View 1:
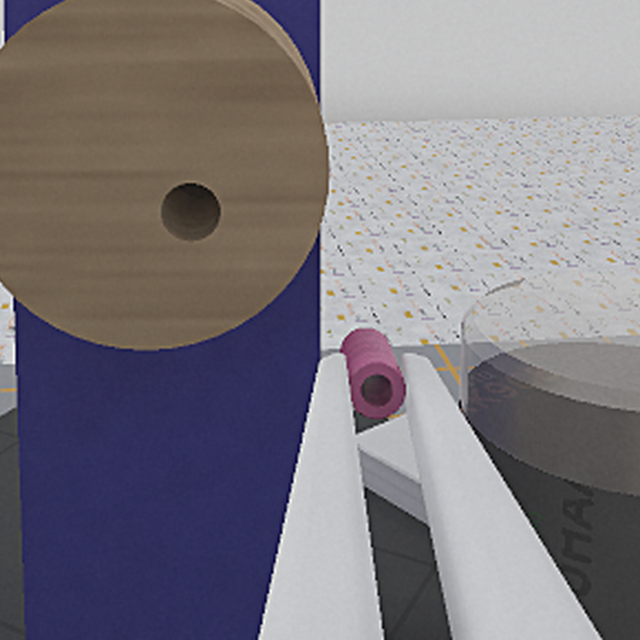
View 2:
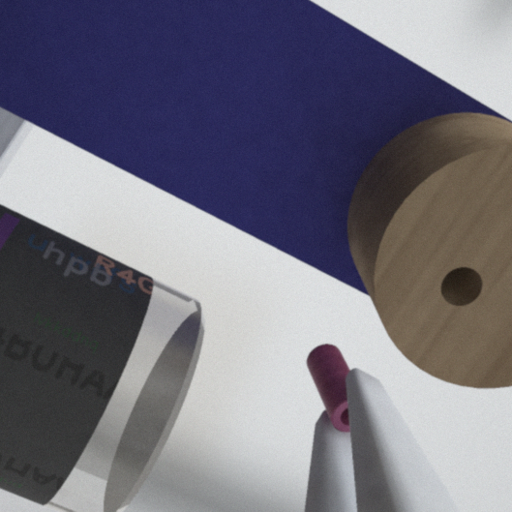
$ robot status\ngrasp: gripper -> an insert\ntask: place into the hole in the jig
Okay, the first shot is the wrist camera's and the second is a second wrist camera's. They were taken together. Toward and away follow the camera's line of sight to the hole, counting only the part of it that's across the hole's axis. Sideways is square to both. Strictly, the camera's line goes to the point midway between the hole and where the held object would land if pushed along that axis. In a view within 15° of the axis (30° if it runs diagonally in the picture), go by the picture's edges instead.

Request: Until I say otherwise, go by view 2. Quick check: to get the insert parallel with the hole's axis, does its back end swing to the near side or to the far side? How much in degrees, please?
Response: 7 deg to the near side

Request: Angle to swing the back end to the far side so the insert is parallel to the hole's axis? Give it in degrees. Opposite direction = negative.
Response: -7

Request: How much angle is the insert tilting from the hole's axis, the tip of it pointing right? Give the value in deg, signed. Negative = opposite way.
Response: -5

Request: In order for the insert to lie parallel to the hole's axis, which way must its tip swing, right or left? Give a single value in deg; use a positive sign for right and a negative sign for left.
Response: 5

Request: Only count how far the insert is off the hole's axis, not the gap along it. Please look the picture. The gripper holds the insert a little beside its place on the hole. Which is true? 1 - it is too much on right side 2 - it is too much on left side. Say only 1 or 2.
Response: 2

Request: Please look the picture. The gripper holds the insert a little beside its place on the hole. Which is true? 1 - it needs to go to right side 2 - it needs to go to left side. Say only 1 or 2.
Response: 1
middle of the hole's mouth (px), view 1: [190, 212]
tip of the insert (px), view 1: [365, 353]
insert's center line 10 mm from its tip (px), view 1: [372, 376]
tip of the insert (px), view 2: [324, 359]
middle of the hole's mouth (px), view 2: [461, 286]
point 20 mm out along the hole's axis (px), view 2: [504, 343]
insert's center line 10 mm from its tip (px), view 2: [341, 395]
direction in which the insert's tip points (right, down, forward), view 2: [-0.21, -0.33, 0.92]
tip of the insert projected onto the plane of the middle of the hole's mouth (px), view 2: [320, 344]
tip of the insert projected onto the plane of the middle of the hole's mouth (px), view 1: [361, 336]

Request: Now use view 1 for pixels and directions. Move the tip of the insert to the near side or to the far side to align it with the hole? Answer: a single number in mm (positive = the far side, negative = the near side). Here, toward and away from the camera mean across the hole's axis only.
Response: -17.1

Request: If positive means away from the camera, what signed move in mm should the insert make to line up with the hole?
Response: -17.1 mm
